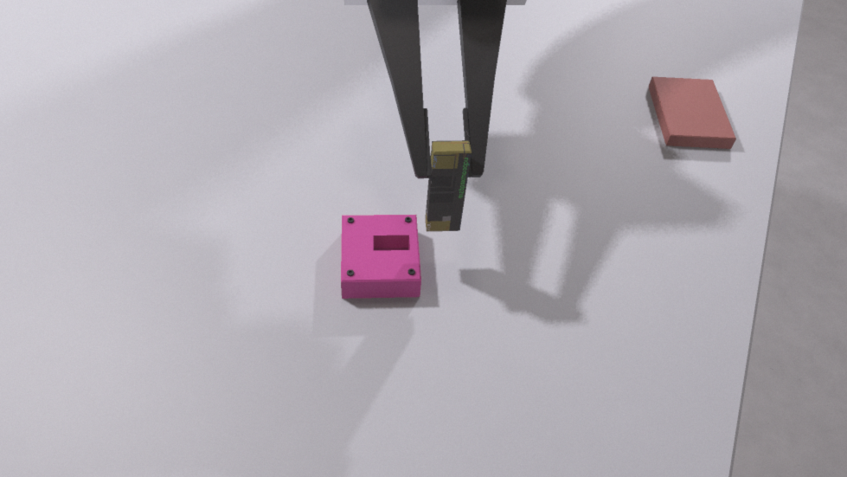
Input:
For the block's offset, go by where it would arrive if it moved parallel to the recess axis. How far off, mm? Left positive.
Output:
-29.1 mm

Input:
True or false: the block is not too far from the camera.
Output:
False

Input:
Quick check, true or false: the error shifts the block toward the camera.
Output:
False

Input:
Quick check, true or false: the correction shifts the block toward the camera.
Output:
True
